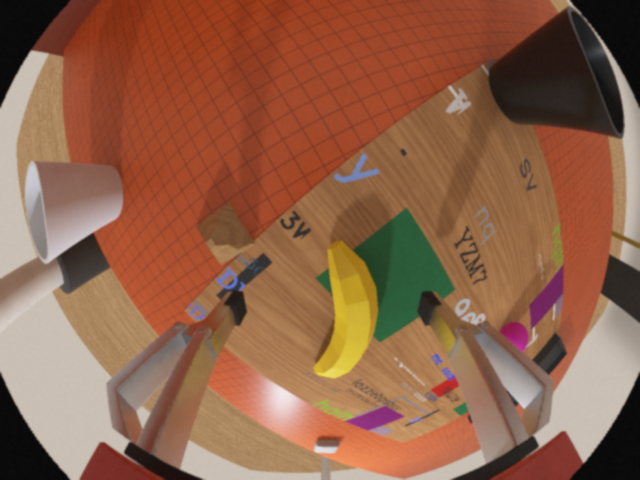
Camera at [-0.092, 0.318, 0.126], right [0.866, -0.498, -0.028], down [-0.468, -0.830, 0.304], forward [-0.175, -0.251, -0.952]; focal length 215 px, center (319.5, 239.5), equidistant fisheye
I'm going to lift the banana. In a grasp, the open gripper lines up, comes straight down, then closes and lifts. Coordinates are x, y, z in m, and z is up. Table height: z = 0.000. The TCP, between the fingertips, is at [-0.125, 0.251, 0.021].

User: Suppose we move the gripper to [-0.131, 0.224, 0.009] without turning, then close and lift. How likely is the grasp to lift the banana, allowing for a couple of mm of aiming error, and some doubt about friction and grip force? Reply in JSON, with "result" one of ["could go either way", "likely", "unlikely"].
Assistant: {"result": "likely"}
